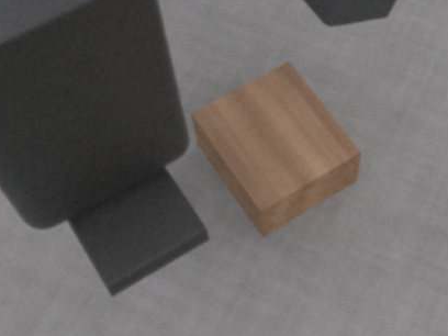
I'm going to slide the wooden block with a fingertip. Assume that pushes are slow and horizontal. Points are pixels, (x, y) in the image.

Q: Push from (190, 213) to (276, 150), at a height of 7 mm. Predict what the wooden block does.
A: It slides along with almost no turn.
